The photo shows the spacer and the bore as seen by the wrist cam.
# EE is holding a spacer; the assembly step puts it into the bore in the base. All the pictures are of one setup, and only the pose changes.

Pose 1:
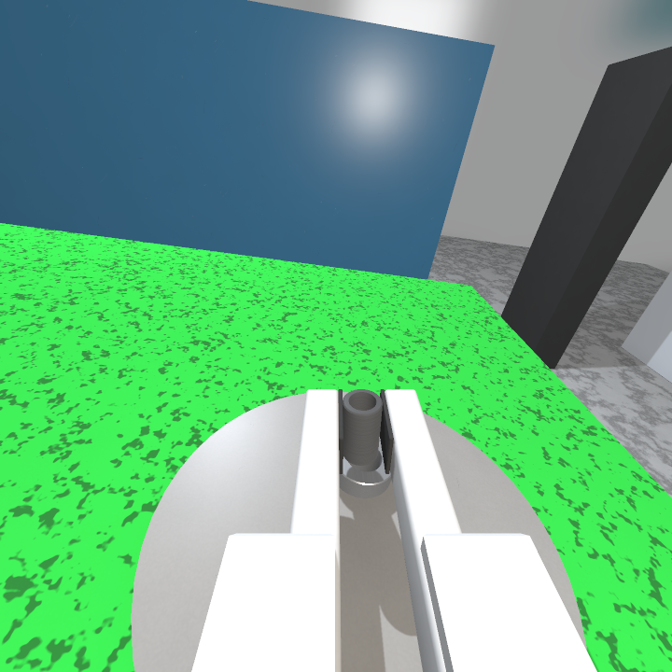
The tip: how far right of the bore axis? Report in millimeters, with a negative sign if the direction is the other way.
-1.8
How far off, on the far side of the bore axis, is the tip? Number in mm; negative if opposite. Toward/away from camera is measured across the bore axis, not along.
-4.2
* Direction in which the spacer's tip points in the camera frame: [0.00, 0.87, 0.50]

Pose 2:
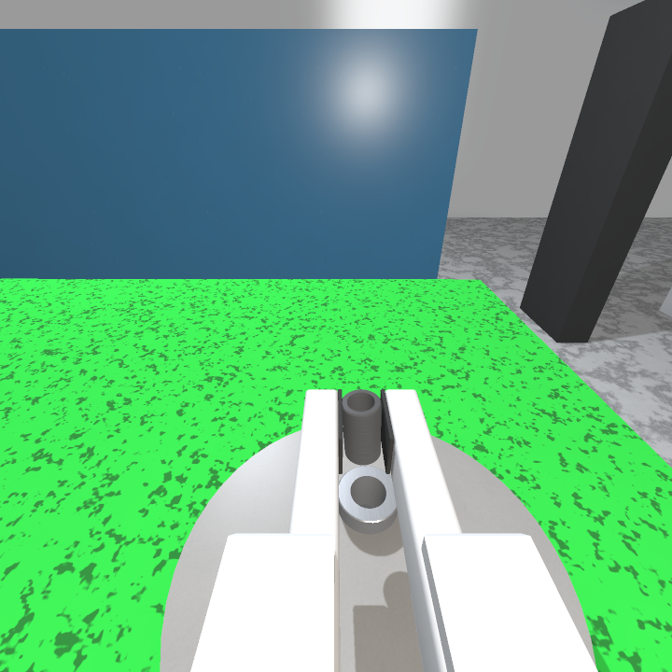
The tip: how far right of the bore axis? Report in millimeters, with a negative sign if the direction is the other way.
-3.1
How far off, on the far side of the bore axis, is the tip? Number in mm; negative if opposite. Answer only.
+0.6
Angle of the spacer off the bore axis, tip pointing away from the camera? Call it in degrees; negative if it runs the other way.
+0.8
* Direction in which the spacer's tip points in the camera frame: [0.07, 0.86, 0.51]

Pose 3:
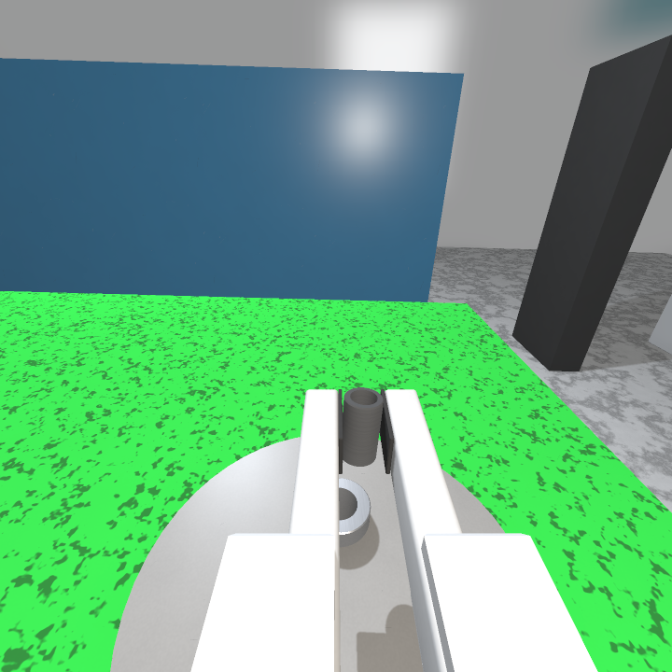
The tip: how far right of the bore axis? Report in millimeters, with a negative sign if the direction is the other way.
+5.6
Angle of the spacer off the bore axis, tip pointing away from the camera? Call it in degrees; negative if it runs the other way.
-4.3
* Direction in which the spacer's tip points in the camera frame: [-0.06, 0.92, 0.38]

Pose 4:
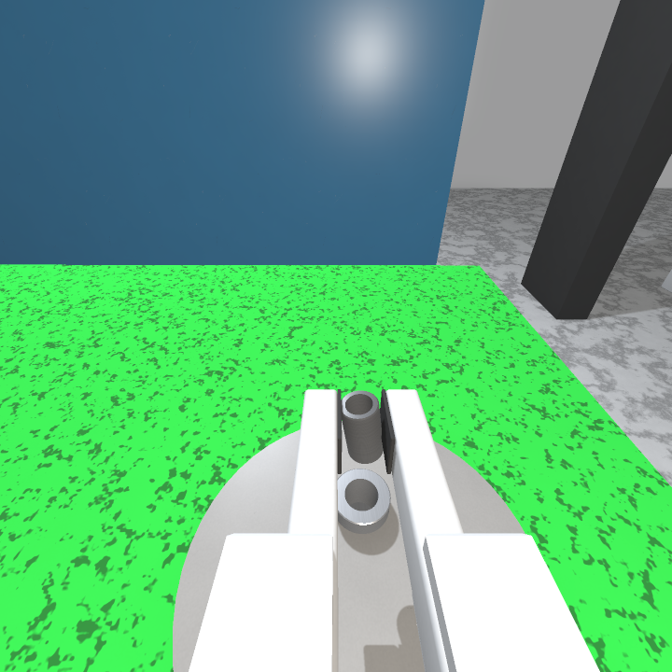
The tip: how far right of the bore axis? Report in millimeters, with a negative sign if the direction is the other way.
+0.1
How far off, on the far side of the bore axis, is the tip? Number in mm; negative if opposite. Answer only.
-0.1
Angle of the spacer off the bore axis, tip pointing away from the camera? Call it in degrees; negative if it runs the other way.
+1.3
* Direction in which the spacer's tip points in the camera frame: [0.14, 0.81, 0.57]

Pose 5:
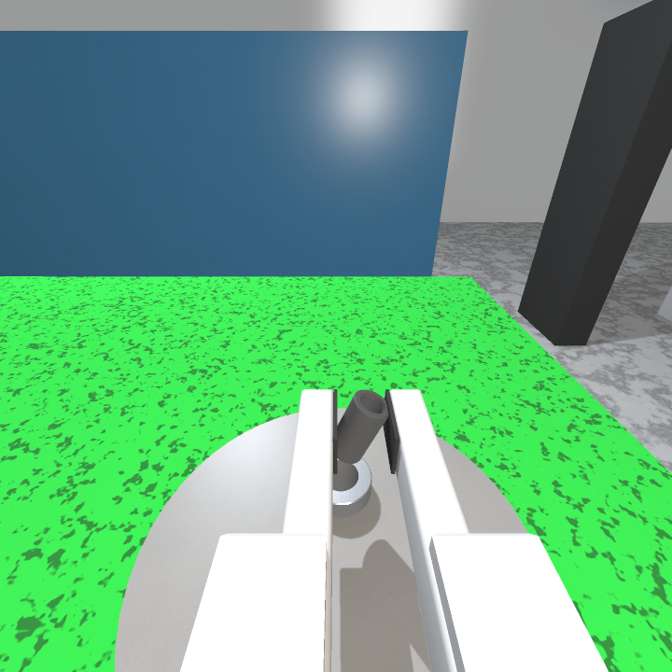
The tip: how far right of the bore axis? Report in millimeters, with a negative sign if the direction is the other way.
+1.9
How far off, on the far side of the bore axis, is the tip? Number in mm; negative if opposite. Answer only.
-1.3
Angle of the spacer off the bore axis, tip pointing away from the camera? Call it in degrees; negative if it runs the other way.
+0.7
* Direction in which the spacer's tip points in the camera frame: [-0.36, 0.80, 0.48]

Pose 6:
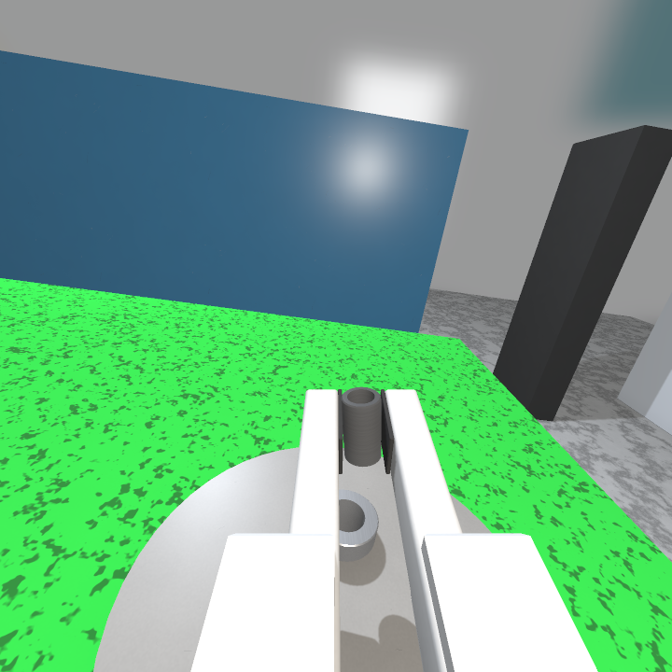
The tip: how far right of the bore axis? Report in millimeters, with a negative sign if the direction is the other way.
+1.2
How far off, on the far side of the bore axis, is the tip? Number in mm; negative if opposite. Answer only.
+2.9
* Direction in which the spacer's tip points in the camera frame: [0.05, 0.93, 0.35]

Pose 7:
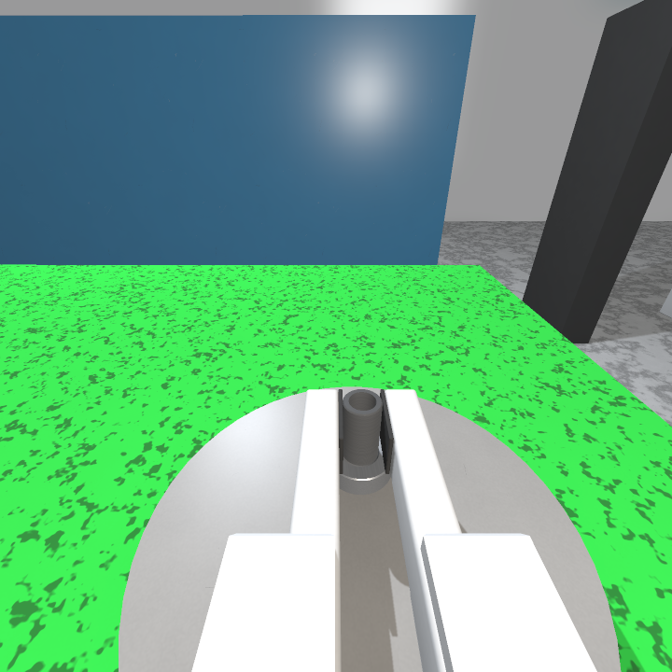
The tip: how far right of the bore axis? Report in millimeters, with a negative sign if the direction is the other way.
+0.1
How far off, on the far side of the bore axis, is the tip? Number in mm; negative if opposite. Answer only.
-0.1
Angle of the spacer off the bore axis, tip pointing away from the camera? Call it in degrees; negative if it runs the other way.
+0.1
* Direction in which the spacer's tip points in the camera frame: [0.00, 0.87, 0.50]
